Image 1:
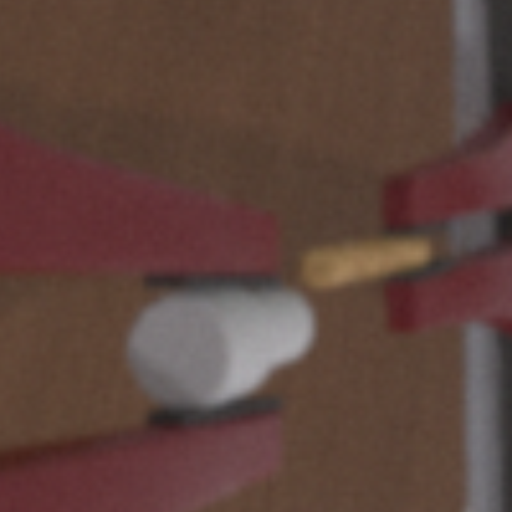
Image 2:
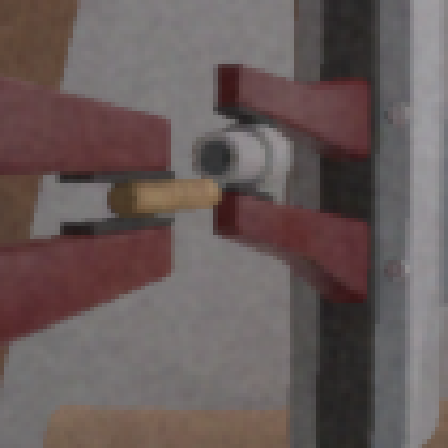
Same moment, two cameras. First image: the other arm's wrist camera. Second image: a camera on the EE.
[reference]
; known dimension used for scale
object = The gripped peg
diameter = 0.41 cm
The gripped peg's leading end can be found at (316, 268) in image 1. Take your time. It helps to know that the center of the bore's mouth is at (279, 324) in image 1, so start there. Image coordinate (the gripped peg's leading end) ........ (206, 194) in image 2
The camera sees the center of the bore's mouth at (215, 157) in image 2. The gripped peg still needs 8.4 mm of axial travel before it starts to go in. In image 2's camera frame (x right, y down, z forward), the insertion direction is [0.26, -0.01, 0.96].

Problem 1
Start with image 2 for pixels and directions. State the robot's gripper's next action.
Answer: Shift the gripped peg 5.1 mm toward the top of the picture and 0.9 mm away from the viewer. Then push it straight in.
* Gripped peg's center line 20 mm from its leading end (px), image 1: (378, 257)
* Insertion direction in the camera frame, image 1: [-0.36, 0.10, -0.93]
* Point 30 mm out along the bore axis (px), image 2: (145, 157)
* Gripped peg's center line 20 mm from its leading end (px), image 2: (161, 197)
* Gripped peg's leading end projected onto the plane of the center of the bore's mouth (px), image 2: (222, 192)
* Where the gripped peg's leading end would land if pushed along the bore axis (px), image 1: (287, 275)
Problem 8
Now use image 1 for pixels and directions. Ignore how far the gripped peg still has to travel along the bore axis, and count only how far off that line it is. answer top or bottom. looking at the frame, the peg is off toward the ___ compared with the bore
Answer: top
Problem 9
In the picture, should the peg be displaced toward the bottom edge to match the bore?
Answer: Yes
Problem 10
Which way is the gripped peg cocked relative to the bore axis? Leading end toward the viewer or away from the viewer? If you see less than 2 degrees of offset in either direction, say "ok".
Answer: ok
